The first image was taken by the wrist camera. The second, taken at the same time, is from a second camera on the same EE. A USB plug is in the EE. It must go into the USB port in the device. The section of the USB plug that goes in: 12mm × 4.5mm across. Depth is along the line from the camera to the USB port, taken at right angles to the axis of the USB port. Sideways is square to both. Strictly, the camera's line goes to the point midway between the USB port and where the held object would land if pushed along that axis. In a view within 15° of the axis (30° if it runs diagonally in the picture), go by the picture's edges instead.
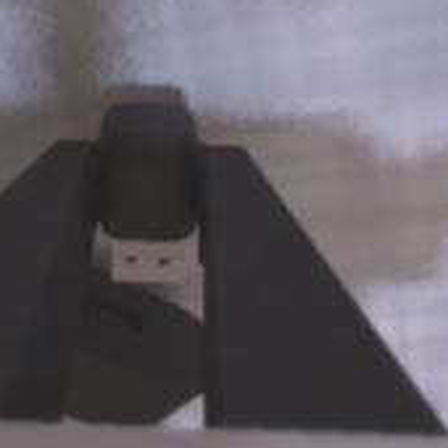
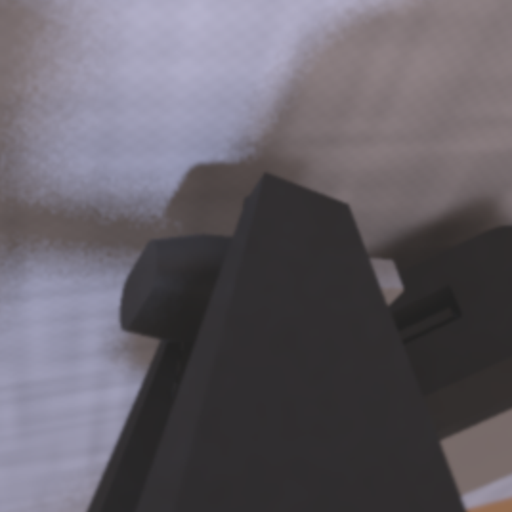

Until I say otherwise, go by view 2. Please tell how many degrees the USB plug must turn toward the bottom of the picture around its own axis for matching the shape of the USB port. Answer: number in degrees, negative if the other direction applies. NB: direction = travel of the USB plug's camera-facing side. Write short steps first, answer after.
Across its leading end, its midline runs from (371, 283) to (382, 314)
Matched to the USB port, that would run from (372, 283) to (381, 314)
So it's rolled about 1° toward the top of the picture
Answer: 1
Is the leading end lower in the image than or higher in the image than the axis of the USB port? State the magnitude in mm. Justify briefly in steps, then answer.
Leading end at (376, 298), USB port at (420, 317)
Gap along the axis ≈ 14.2 mm
Pushed straight in, it lands at (411, 326)
Its miss has a component of 7.8 px toward the bottom of the picture
Scale that way ≈ 7.0 px/mm
Offset = 7.8 / 7.0 = 1.1 mm
Answer: Lower, 1.1 mm
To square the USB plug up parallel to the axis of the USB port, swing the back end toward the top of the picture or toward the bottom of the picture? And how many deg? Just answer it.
Up, 7 deg
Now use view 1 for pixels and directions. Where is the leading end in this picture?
(148, 272)
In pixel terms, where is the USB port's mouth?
(113, 311)
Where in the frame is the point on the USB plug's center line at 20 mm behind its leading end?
(148, 189)
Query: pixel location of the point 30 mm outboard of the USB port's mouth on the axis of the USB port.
(212, 226)
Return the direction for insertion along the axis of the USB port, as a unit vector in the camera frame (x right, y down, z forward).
[-0.58, 0.59, 0.56]
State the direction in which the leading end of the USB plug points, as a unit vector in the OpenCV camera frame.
[-0.03, 0.76, 0.65]
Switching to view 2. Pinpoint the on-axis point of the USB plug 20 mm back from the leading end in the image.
(250, 291)
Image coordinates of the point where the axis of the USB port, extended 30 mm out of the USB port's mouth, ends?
(341, 248)
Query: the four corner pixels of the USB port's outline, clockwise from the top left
(379, 318), (449, 284), (463, 316), (390, 350)
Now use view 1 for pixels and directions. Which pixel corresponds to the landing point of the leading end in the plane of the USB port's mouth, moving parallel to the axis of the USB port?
(103, 310)
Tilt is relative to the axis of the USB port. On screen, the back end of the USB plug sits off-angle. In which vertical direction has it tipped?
Up
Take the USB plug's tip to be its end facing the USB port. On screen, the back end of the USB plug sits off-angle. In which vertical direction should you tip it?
Down
